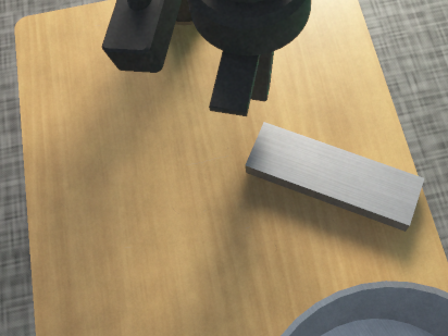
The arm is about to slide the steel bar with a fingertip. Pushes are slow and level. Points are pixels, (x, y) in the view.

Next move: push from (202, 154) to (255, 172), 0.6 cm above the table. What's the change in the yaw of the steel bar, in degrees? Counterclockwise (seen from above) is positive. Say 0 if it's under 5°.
0
